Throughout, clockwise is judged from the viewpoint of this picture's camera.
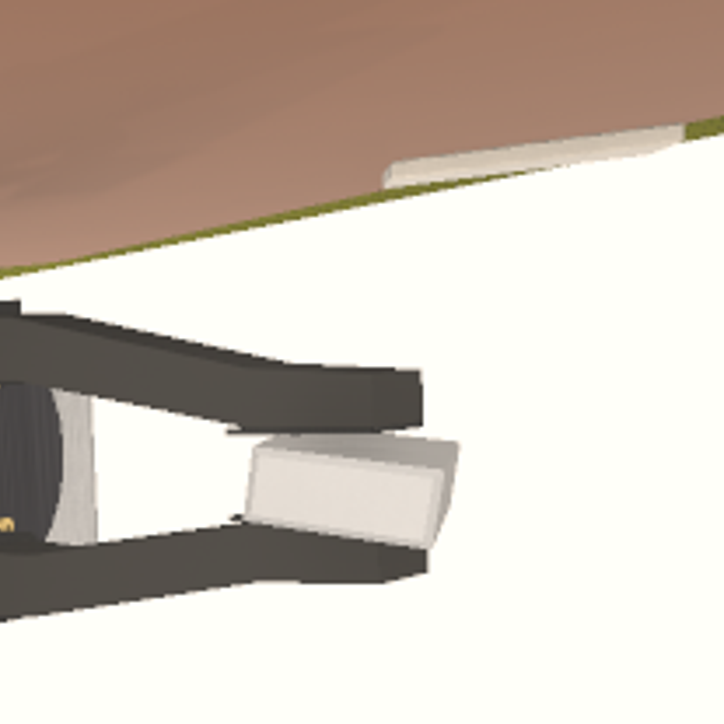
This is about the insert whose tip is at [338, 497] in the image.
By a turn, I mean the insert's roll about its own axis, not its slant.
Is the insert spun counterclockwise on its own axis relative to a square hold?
No
